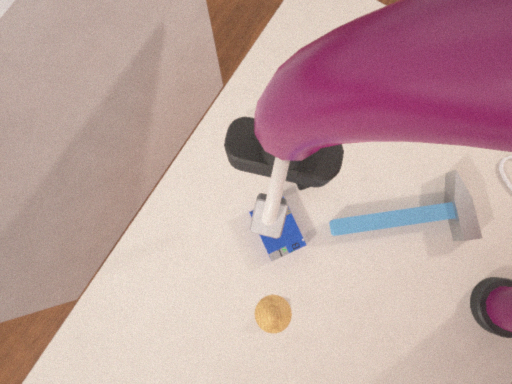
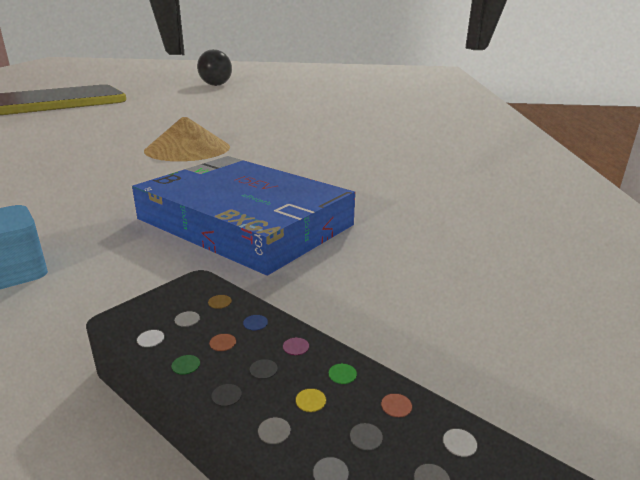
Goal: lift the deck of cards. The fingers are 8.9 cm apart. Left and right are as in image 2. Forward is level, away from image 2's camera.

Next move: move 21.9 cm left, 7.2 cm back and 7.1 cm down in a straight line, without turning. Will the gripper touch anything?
Yes
